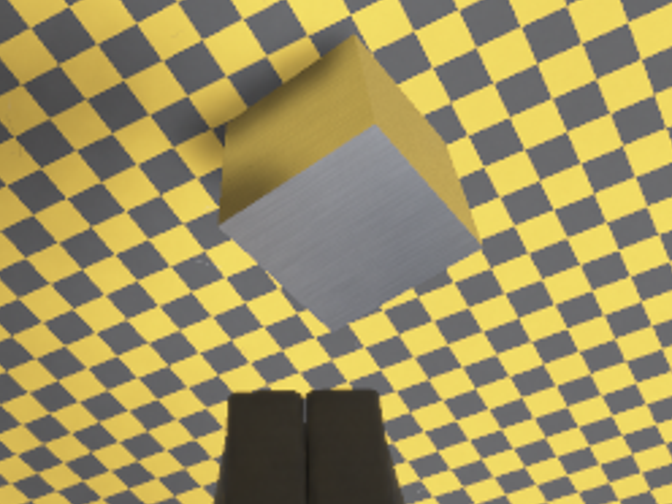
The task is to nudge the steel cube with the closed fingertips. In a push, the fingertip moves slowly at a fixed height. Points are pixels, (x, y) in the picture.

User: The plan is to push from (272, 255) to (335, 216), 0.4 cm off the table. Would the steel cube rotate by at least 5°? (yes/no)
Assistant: yes

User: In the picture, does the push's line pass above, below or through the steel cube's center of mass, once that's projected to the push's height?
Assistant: Below it

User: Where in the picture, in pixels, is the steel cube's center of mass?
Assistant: (343, 180)
